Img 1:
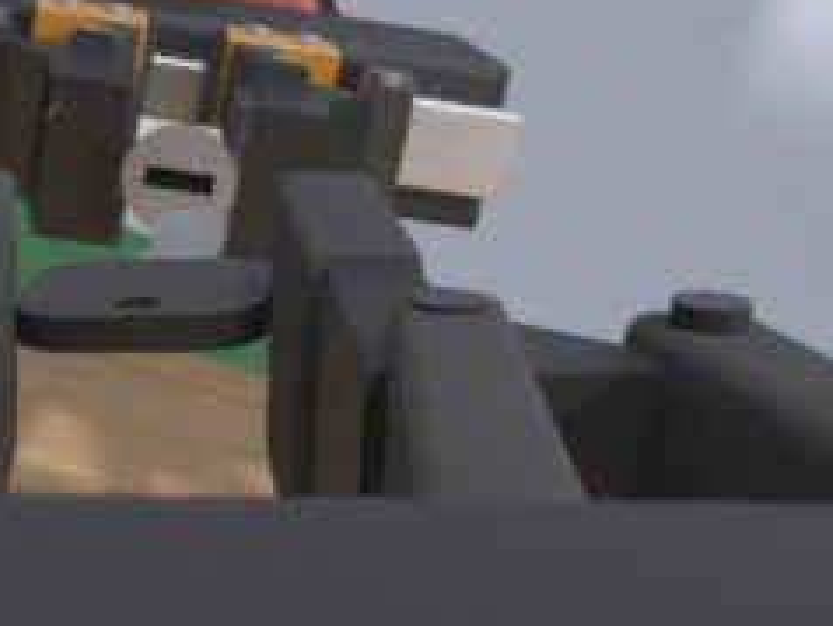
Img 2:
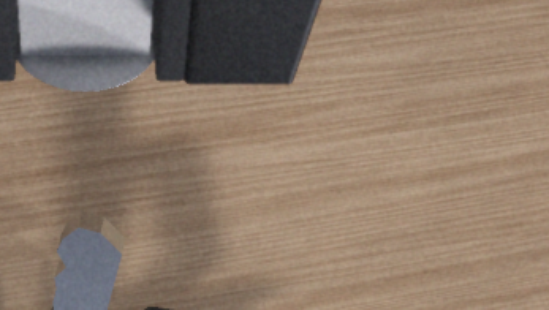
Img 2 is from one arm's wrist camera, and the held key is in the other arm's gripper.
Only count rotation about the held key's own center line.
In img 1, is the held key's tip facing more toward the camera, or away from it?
away
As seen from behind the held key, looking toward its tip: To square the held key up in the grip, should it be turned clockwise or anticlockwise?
clockwise
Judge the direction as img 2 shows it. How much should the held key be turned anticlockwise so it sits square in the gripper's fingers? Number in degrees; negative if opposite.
3
